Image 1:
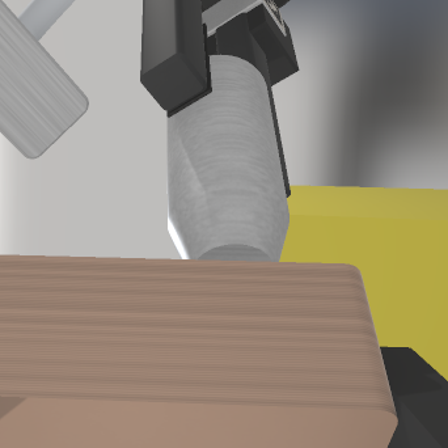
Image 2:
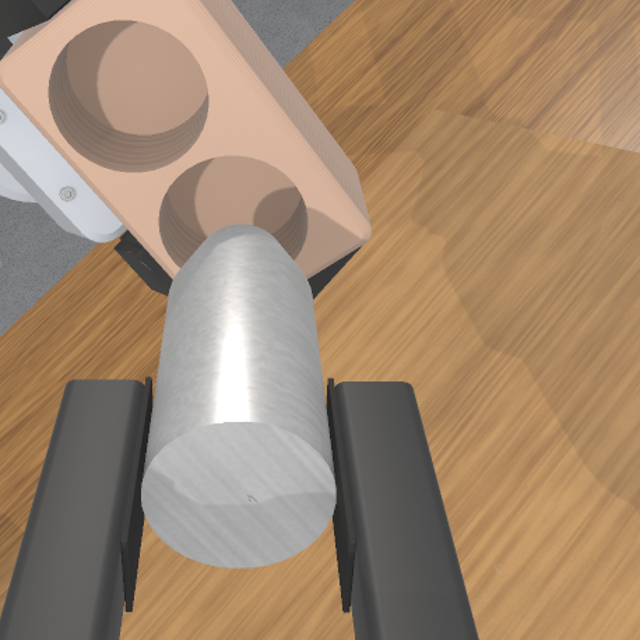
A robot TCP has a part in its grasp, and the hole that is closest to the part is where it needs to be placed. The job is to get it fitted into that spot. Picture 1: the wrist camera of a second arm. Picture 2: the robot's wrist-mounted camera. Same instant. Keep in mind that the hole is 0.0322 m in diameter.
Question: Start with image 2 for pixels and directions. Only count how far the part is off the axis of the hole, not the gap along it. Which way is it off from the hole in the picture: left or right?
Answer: Right
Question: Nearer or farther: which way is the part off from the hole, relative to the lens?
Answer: Farther
